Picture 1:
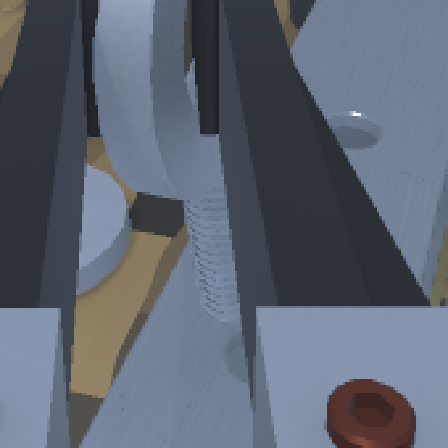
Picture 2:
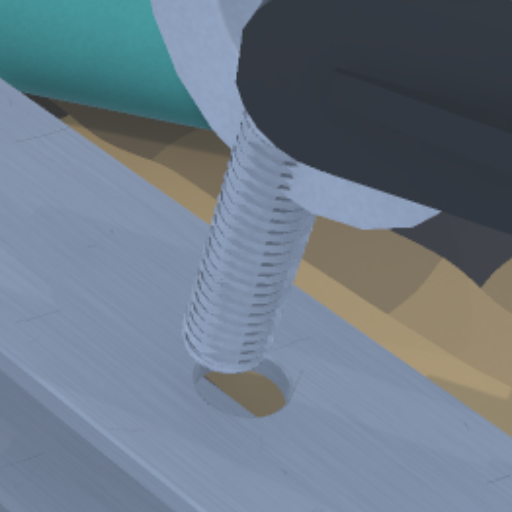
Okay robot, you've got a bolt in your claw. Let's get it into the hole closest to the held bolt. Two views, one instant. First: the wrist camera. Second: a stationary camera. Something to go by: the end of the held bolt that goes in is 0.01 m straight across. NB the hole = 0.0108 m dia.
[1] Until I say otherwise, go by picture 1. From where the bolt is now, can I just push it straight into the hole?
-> Not yet. Swing the bolt's tail end 6° to the right and 7° away from the viewer, pivoting on its leading end. Move the bolt 4.2 mm to the right and 1.6 mm toward the viewer. Then guide it straight in.
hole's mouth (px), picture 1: (264, 354)
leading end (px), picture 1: (234, 296)
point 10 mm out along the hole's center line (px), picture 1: (266, 301)
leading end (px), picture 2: (224, 339)
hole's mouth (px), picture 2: (243, 381)
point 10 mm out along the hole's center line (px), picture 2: (257, 316)
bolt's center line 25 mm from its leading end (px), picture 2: (274, 182)
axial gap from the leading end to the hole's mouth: 8.8 mm
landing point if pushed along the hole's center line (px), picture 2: (213, 397)
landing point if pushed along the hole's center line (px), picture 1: (234, 343)
